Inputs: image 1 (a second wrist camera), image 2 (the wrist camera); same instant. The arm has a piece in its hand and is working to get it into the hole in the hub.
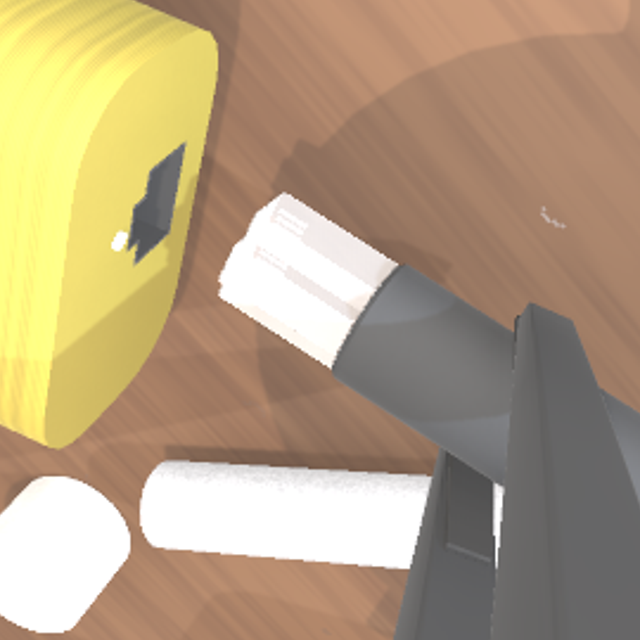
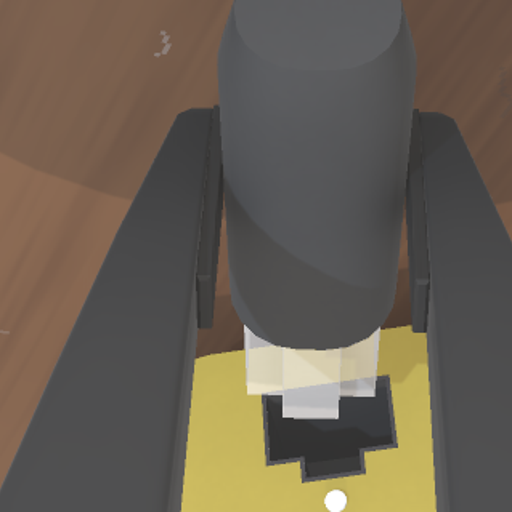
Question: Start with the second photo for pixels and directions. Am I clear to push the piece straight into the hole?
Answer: Not yet. Swing the piece's tail end 7.8° to the left and 5.1° further from the camera, pivoting on its tip. Roll it 5.6° anticlockwise, as seen from its tail end. Then push it straight in.
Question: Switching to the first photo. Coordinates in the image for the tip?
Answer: (250, 243)
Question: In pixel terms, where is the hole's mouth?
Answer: (159, 203)
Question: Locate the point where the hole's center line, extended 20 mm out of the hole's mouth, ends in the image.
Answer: (325, 276)
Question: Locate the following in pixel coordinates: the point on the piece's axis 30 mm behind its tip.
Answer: (483, 393)
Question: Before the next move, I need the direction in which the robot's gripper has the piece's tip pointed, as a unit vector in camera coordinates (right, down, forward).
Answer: [-0.84, -0.54, 0.06]
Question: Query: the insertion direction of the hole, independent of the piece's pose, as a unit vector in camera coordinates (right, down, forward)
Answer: [-0.92, -0.39, 0.09]
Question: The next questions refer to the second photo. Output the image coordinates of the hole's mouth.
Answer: (328, 419)
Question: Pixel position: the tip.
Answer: (311, 363)
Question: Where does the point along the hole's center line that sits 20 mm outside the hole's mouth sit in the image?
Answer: (297, 312)
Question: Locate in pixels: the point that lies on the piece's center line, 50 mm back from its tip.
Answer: (317, 36)
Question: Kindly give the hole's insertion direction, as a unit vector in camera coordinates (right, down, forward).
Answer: [0.14, 0.68, 0.72]
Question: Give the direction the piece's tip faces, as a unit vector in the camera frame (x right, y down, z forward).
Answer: [-0.01, 0.65, 0.76]
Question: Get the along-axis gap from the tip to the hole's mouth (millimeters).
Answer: 11.0 mm
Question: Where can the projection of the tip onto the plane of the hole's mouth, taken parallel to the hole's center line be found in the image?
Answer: (327, 420)
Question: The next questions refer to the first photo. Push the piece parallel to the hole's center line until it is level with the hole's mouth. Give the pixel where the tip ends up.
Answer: (159, 203)
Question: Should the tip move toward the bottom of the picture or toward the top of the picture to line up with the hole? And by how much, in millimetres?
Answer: 0.0 mm
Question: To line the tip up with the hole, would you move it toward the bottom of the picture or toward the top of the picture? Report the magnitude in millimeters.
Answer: 0.0 mm
